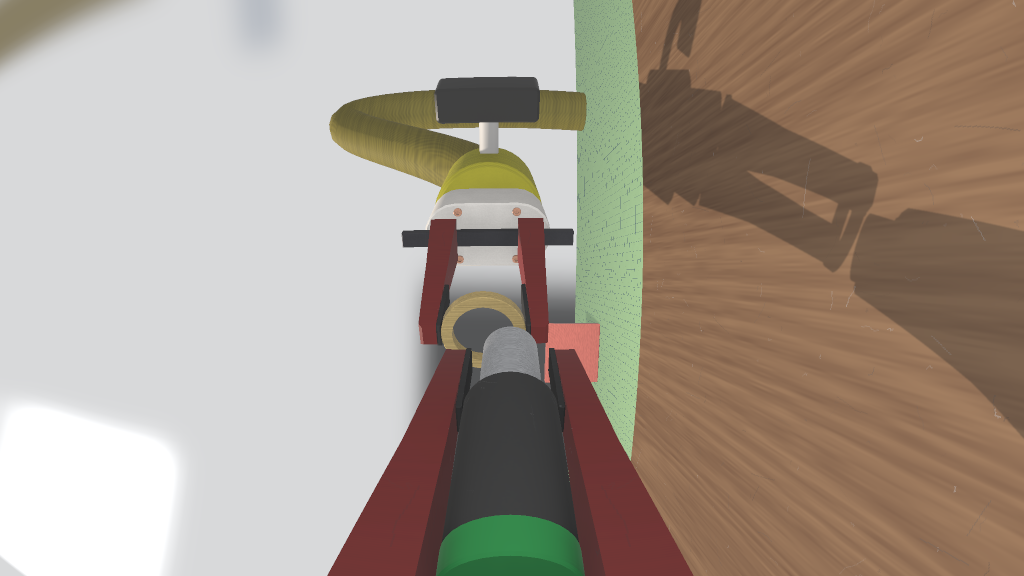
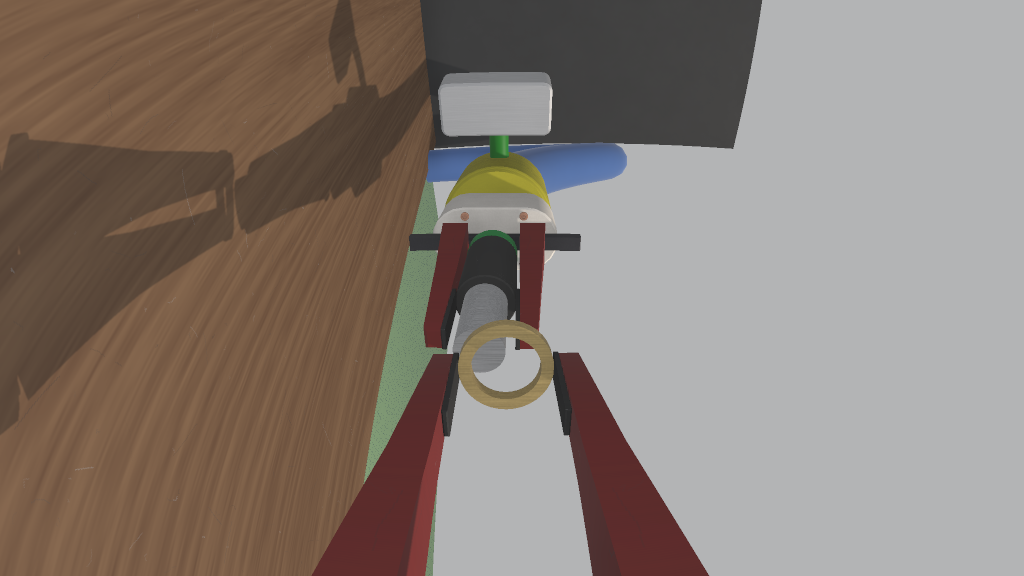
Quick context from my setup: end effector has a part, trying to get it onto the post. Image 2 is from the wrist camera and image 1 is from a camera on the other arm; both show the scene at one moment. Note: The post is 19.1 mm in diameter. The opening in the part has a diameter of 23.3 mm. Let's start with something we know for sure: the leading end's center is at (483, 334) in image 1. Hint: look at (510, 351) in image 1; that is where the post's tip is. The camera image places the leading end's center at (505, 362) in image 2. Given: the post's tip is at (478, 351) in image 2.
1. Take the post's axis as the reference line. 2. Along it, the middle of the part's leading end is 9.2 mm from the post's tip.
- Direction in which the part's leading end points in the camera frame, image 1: [0.04, 0.47, -0.88]
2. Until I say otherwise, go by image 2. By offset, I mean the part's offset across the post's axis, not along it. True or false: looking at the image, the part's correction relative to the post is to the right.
False
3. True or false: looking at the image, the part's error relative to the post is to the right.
True
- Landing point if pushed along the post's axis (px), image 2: (506, 347)
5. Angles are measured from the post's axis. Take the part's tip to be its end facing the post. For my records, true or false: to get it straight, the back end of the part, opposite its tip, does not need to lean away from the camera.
False
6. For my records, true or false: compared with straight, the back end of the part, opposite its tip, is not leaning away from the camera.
True
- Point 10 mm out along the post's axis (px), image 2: (476, 368)
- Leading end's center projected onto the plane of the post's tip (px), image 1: (482, 346)
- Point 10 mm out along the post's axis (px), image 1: (510, 338)
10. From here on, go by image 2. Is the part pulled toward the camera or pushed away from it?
pulled
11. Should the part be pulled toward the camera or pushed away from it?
pushed
